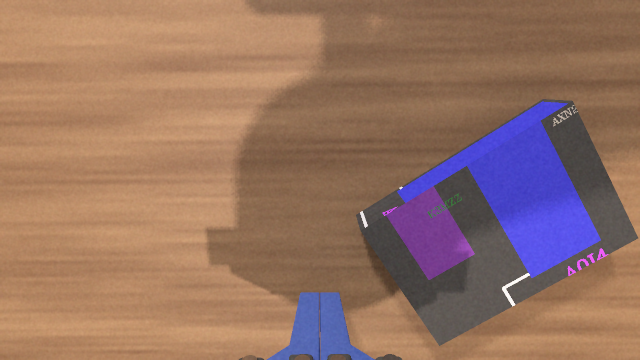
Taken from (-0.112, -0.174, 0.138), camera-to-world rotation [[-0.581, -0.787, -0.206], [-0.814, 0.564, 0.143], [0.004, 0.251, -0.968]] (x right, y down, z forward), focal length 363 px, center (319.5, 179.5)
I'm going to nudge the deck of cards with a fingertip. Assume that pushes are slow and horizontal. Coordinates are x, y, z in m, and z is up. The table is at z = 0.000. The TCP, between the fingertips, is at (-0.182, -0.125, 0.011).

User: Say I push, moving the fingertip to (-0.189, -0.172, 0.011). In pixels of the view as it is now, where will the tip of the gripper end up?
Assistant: (430, 256)

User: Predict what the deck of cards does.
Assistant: It slides along with almost no turn.

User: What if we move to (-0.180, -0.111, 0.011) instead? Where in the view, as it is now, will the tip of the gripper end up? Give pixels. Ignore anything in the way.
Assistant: (289, 321)

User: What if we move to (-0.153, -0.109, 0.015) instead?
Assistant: (239, 281)

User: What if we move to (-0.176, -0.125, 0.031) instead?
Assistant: (310, 330)

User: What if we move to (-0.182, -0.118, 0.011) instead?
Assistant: (305, 315)
